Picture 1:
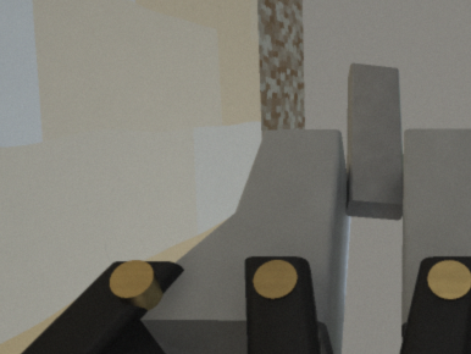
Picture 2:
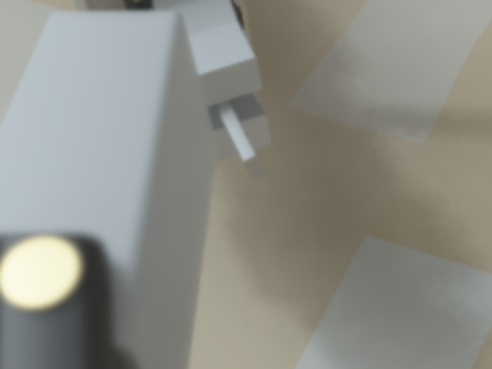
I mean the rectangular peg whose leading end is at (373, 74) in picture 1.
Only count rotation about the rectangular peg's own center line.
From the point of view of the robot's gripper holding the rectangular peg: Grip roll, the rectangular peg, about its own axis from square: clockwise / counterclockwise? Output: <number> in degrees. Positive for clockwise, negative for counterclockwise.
12
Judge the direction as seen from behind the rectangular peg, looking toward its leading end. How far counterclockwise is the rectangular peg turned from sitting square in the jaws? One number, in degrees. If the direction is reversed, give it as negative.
-12
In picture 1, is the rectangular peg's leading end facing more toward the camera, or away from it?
away
